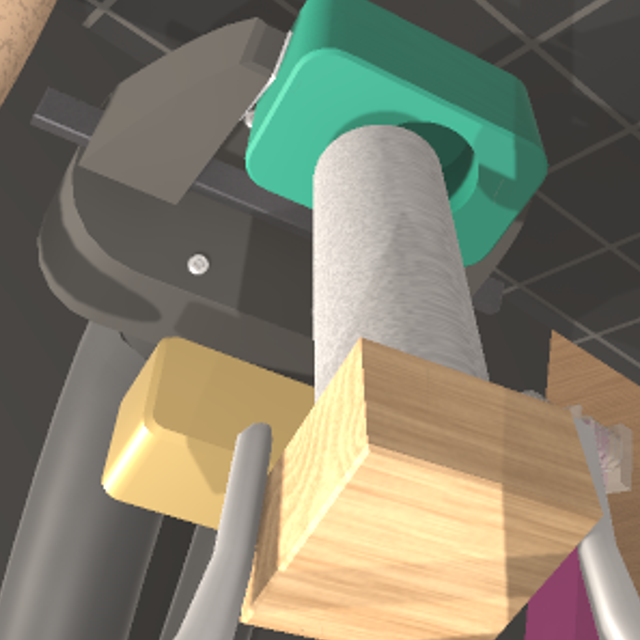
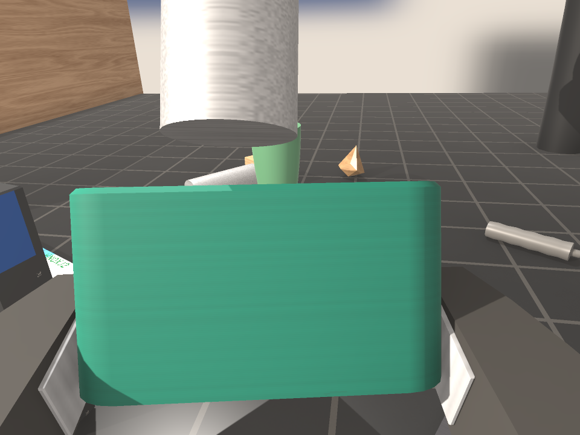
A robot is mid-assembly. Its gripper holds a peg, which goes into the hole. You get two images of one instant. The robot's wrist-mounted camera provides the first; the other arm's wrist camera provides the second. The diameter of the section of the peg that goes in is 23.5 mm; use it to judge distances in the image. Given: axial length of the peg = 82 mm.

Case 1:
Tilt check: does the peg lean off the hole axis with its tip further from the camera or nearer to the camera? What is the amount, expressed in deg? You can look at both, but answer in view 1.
further, 1°
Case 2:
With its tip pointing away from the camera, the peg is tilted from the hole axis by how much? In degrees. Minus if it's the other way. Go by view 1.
1
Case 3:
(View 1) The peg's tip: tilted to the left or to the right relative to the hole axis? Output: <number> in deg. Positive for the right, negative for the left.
-3
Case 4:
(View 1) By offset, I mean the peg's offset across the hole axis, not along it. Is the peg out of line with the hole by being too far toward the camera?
Yes
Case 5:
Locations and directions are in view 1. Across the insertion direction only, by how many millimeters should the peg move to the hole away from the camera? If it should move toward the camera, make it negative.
+5.0 mm
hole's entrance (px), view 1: (417, 174)
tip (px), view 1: (378, 180)
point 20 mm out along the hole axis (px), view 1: (422, 235)
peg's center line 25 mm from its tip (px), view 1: (387, 262)
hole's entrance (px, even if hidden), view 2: (282, 186)
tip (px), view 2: (230, 135)
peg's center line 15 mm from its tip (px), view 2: (231, 49)
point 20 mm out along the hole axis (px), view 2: (280, 71)
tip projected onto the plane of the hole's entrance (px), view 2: (231, 187)
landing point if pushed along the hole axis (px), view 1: (378, 154)
